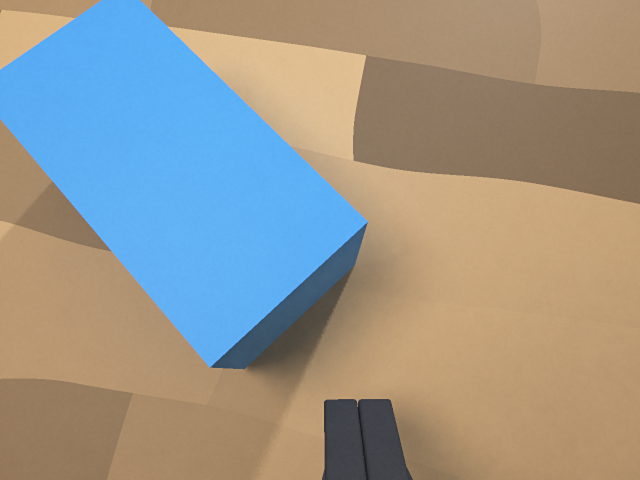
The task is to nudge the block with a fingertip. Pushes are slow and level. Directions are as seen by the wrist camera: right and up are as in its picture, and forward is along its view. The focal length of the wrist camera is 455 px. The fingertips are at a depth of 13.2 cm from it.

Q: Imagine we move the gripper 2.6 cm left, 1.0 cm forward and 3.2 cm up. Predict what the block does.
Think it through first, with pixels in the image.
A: The push goes from (357, 409) to (269, 293).
In the image, it goes mostly up.
The center of mass is at (187, 187).
The push's line passes through the center of mass.
Pushing up, through the center of mass, slides it with almost no turn.
Answer: It slides along with almost no turn.
